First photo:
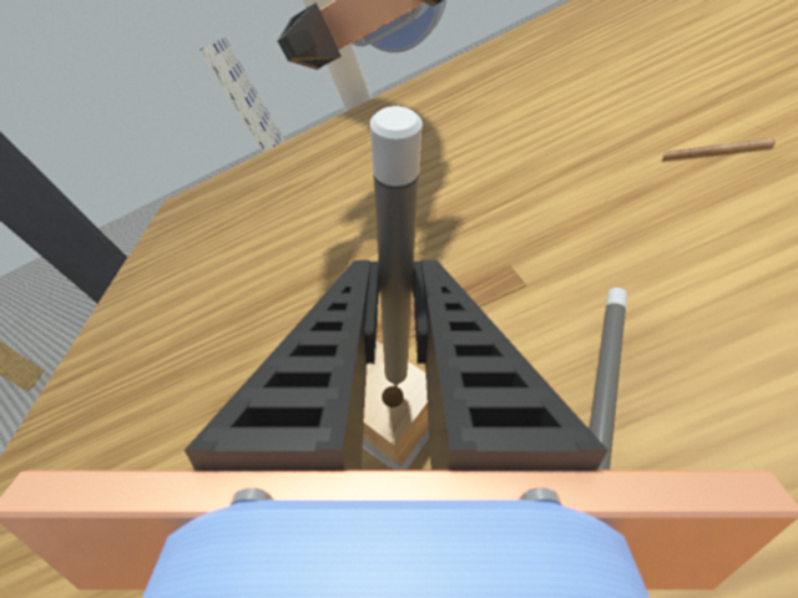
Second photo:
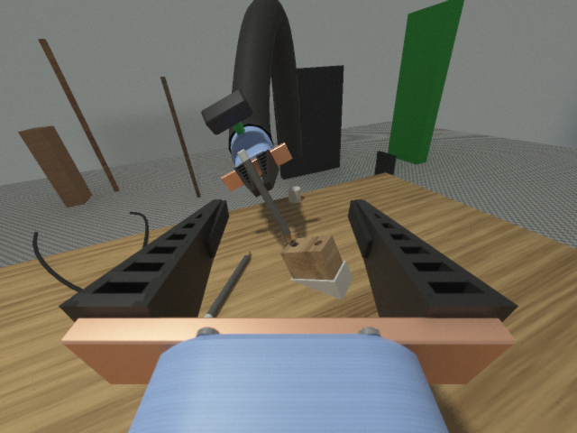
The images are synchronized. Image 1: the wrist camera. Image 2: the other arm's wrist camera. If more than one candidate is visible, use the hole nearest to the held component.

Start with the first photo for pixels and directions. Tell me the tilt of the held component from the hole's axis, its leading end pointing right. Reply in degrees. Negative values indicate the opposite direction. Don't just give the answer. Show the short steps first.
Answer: Leading end at [396, 386]
50 mm back along its center line: [396, 325]
If it were straight, that would be at [385, 326]
The difference has a component of 10.9 px right
At about 3.11 px/mm, that's 10.9 / 3.11 = 3.5 mm
Its back end leans asin(3.5 / 50) = 4° that way, so its leading end points left
Answer: -4
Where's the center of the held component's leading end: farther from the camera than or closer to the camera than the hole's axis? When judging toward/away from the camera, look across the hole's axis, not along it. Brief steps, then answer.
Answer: The first photo: leading end at [396, 386], hole at [392, 396]
The second photo: leading end at [292, 242], hole at [295, 244]
Let g be the gap along the axis, d the offset away from the first photo's camera, and s the offset to the right in the first photo
s ≈ 2.3 mm
In the first photo it looks 3.9 mm out along the axis: 0.36 g + 0.93 d - 0.02 s = 3.9
In the second photo it looks 3.8 mm out along the axis: 0.91 g - 0.4 d - 0.04 s = 3.8
Solving: g = 5.2 mm, d = 2.2 mm
Answer: Farther
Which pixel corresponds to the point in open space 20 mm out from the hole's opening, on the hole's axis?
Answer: [388, 377]
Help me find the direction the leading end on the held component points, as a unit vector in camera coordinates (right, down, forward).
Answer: [0.00, 0.58, 0.82]
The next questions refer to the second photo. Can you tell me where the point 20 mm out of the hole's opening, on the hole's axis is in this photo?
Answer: [288, 231]
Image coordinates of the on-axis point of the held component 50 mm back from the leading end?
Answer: [272, 208]
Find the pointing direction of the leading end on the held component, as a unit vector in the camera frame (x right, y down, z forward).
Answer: [0.46, 0.84, 0.29]
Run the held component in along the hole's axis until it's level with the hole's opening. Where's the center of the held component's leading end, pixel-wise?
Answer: [294, 246]
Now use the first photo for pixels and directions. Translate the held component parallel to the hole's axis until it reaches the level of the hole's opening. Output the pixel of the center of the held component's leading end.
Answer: [396, 390]
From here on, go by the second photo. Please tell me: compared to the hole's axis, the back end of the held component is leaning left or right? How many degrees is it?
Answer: Left, 4°
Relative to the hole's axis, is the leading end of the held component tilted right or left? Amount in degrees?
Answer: Right, 4°
